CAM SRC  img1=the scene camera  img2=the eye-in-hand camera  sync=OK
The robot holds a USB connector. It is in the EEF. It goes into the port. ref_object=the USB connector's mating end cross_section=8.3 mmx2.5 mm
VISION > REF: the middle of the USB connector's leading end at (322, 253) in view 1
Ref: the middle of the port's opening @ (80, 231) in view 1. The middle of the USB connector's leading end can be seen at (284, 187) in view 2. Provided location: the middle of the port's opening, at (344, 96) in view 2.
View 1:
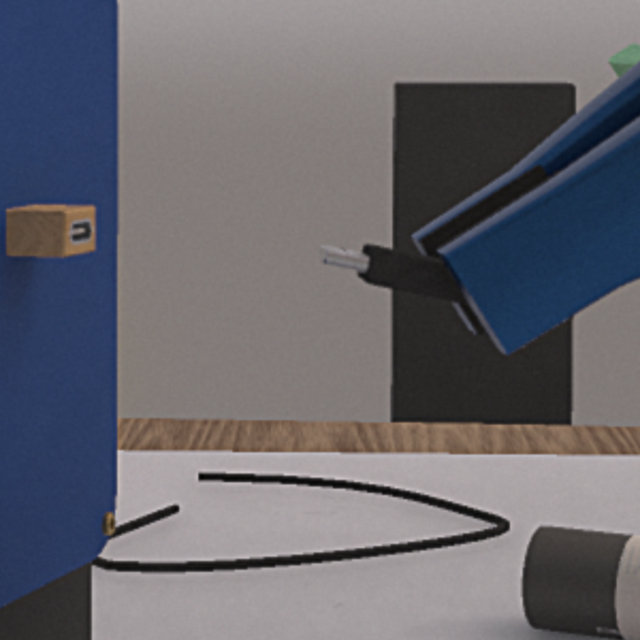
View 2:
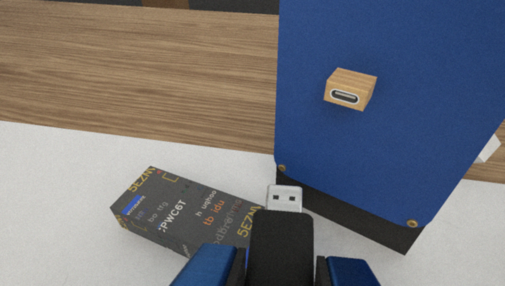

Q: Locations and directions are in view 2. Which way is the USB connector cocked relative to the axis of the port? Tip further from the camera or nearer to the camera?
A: nearer

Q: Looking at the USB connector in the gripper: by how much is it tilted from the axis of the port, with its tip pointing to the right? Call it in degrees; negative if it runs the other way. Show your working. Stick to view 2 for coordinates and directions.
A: Tip at (284, 187)
20 mm back along its center line: (279, 279)
If it were straight, that would be at (236, 257)
The difference has a component of 49.1 px to the right
At about 5.35 px/mm, that's 49.1 / 5.35 = 9.2 mm
Its rear end leans asin(9.2 / 20) = 27° that way, so its tip points to the left
So: -27

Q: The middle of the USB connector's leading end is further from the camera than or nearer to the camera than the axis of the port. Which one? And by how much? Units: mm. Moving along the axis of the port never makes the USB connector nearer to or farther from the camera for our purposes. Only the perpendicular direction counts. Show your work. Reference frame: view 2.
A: View 2: tip at (284, 187), port at (344, 96)
View 1: tip at (322, 253), port at (80, 231)
Let g be the gap along the axis, d the offset away from view 2's camera, and s the offset to the right in view 2
s ≈ 0.8 mm
In view 2 it looks 24.4 mm out along the axis: 0.55 g + 0.83 d - 0.01 s = 24.4
In view 1 it looks 38.2 mm out along the axis: 0.92 g - 0.09 d + 0.37 s = 38.2
Solving: g = 41.4 mm, d = 2.0 mm
So: further, 2.0 mm
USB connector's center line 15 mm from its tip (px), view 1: (414, 273)
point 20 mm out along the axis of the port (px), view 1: (195, 235)
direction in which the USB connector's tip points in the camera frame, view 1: [-0.98, -0.21, -0.04]
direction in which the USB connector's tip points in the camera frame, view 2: [0.12, -0.81, 0.58]
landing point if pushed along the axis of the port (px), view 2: (343, 102)
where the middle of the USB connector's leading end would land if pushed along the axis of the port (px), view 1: (81, 244)

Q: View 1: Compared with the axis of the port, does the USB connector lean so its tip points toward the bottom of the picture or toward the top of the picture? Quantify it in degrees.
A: up, 10 degrees

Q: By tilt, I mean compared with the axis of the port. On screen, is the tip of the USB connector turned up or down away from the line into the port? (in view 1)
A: up
